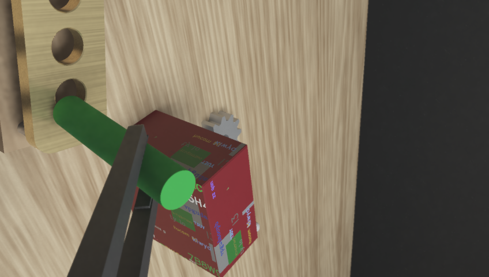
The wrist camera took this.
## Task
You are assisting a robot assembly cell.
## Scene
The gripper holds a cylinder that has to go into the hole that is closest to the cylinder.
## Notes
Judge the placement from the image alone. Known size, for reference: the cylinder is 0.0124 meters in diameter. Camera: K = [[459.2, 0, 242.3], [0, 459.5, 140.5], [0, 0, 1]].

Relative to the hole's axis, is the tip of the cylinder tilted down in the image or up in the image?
Up

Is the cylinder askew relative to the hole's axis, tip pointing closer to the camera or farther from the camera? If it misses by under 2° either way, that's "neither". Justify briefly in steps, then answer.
If it were straight, the cylinder would be seen about 38° from end-on
It's seen about 34° from end-on
Its back end leans 38 - 34 = 4° closer to the camera, so its tip points farther from the camera
Answer: Farther

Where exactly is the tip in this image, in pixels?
(69, 111)

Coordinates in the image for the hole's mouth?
(71, 96)

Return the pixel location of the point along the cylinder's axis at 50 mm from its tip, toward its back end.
(148, 168)

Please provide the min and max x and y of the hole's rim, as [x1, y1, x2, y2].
[55, 79, 86, 112]

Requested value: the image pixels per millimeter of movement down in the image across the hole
2.7

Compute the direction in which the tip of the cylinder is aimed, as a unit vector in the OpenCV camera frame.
[-0.70, -0.38, 0.60]

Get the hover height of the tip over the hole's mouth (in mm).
2.0 mm
